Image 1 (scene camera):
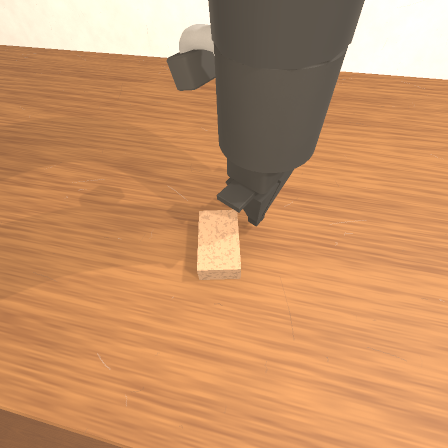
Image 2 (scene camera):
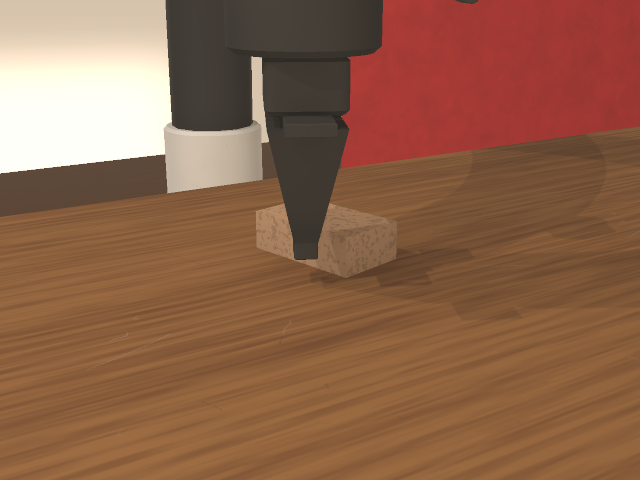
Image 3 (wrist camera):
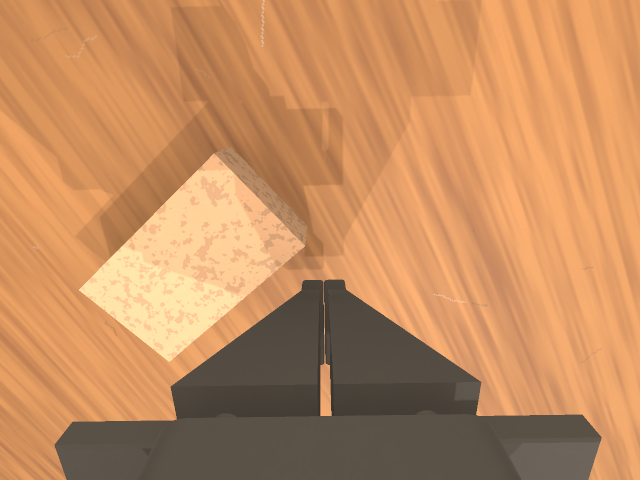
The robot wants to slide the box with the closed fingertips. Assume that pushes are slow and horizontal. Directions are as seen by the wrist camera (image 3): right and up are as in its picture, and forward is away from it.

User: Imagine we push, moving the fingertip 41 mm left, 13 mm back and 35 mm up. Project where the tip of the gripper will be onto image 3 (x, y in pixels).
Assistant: (203, 193)

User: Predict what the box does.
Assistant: It slides, and turns counterclockwise by about 50° (seen from above).

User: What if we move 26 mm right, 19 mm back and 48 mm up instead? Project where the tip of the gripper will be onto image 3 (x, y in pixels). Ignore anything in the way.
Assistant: (404, 152)

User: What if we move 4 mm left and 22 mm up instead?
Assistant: (313, 234)
